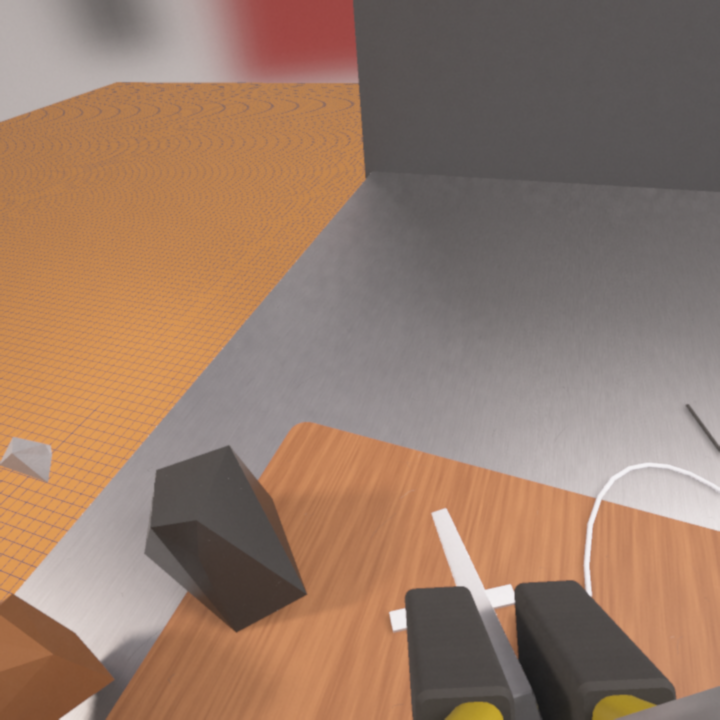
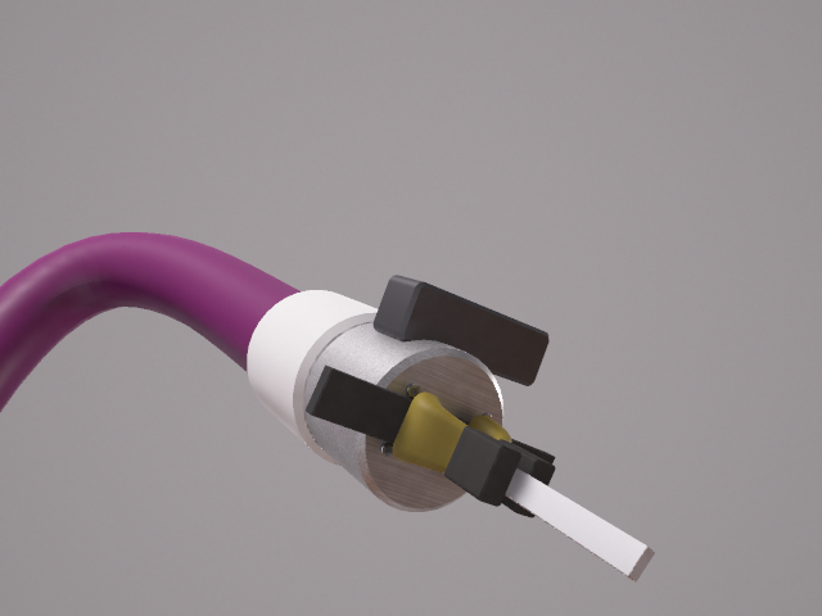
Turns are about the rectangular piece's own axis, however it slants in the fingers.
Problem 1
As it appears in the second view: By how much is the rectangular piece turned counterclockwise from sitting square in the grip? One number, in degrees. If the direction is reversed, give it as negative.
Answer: -15
